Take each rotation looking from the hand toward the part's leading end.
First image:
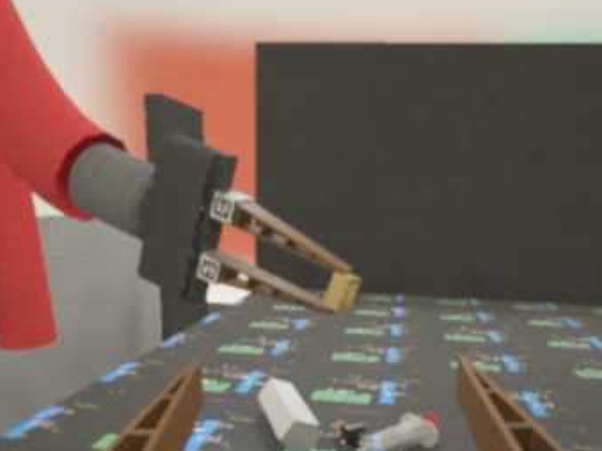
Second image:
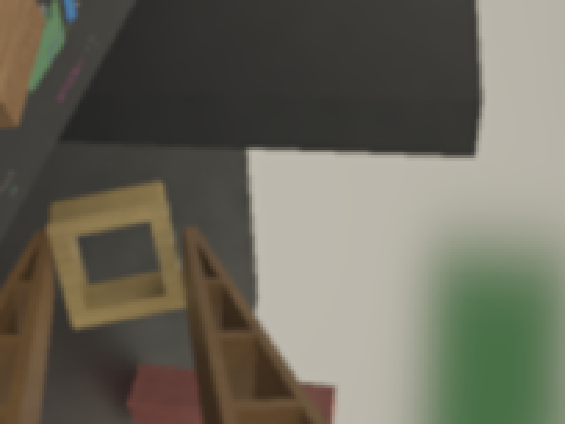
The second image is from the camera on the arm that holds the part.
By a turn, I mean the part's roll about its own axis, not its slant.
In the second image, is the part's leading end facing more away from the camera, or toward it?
Away
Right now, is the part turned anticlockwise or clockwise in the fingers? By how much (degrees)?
Anticlockwise, 11°
